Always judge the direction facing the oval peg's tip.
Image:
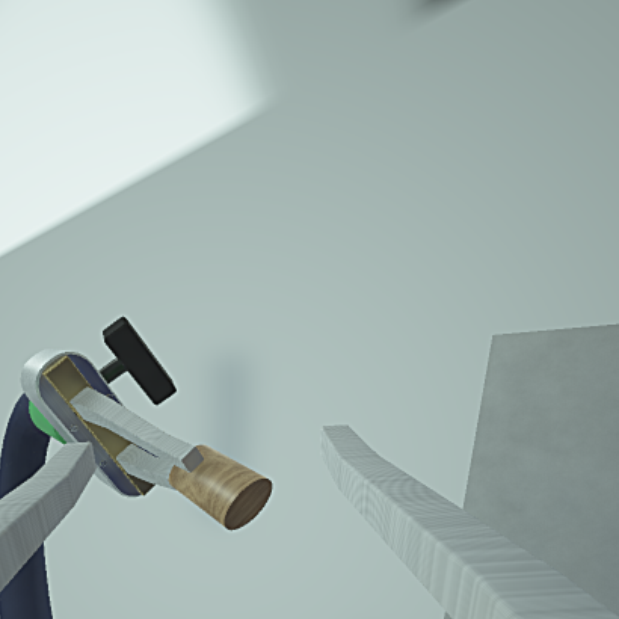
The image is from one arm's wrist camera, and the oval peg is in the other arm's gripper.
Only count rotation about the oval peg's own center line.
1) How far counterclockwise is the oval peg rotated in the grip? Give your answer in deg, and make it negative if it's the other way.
5
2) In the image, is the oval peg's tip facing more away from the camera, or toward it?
toward
